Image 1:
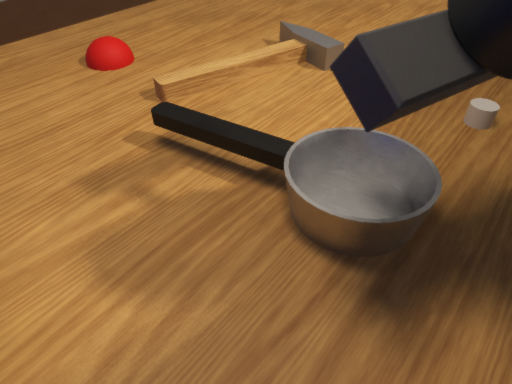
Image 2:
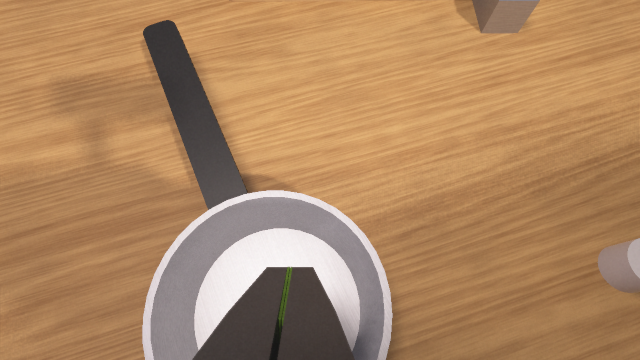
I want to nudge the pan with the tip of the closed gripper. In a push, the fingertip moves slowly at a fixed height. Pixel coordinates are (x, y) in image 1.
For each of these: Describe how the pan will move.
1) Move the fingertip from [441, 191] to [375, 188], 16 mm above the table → It slides along with almost no turn.
